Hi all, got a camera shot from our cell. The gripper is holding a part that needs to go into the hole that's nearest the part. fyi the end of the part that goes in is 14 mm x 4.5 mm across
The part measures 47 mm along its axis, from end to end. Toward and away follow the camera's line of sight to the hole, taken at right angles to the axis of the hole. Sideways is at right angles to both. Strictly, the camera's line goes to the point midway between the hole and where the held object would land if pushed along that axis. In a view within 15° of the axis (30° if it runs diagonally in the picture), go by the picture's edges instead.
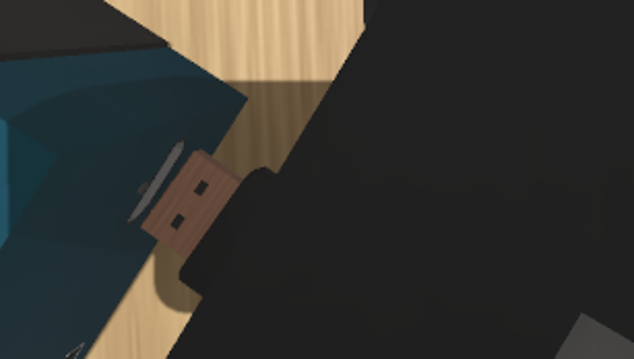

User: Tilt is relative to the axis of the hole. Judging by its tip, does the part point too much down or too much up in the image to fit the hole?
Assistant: up
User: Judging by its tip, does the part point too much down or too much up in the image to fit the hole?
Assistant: up
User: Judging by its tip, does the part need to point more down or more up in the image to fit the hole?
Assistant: down
